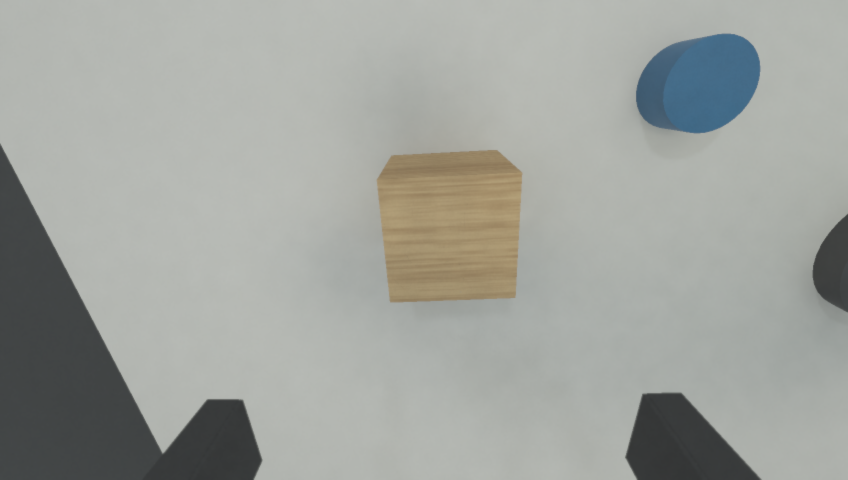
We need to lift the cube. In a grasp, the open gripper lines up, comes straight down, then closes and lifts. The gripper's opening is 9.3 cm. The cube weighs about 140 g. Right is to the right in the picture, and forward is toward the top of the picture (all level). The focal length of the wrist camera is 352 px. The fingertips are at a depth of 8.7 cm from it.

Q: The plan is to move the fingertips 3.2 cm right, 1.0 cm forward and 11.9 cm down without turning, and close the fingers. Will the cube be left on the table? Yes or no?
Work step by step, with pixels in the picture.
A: Open fingertips: (409, 226) and (580, 221)
Their height above the table: 3.0 cm
Way in: a finger hits the cube at (406, 270).
Answer: Yes

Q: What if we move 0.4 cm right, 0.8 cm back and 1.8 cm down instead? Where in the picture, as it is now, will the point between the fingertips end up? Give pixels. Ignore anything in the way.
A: (451, 396)

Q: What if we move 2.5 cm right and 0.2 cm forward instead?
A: (543, 425)

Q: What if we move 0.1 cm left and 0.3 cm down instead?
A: (434, 418)

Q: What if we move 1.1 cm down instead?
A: (439, 391)
